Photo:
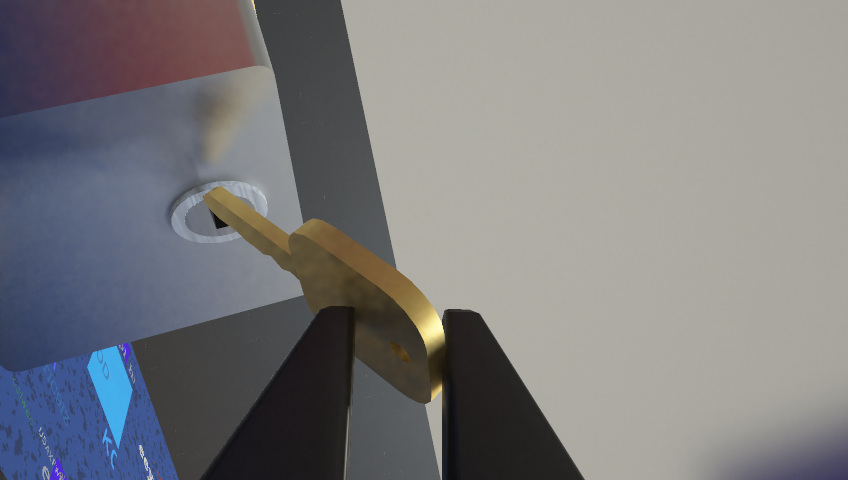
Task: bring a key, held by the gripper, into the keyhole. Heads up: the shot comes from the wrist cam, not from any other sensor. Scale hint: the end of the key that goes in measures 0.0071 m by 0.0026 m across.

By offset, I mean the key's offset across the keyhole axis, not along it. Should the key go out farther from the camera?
Yes
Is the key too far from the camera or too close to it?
Too close to the camera, by 10.4 mm.
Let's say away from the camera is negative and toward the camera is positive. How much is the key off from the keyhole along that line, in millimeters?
+10.4 mm
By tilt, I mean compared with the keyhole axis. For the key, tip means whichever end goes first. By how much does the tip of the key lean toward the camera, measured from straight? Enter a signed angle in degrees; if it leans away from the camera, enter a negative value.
-14°
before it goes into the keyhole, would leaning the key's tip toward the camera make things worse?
no
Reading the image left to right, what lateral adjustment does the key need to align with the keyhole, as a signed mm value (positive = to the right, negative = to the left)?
+1.1 mm
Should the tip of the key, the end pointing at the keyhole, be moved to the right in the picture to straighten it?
Yes
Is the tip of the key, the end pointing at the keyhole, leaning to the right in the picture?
No
